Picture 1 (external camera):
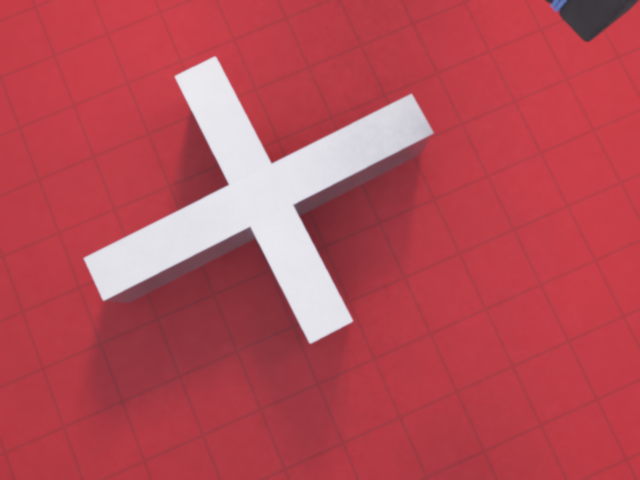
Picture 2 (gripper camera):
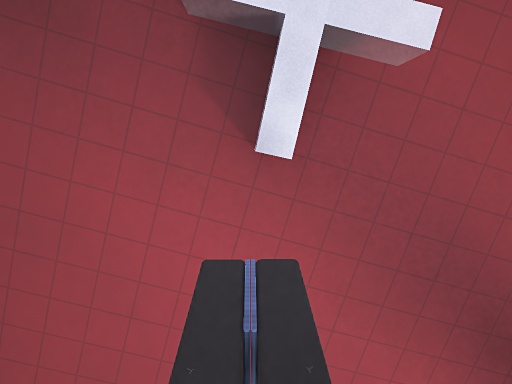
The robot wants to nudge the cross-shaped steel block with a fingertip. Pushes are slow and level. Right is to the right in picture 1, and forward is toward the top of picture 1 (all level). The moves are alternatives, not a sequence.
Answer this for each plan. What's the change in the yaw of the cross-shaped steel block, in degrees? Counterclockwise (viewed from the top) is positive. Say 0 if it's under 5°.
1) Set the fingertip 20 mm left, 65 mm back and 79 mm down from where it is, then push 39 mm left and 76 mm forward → 39
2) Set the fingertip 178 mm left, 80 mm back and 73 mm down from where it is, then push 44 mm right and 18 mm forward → 0
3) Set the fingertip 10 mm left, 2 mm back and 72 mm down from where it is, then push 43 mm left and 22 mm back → 0
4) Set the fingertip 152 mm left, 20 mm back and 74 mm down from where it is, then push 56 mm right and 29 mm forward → -36
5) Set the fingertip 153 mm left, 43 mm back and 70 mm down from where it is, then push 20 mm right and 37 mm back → 27
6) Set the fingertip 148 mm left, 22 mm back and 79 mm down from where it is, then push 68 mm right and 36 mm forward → -47
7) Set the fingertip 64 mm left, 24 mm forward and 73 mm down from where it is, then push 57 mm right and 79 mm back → -35
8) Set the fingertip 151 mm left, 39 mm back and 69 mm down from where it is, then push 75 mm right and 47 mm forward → -47
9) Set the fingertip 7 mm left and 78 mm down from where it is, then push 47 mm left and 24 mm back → 0
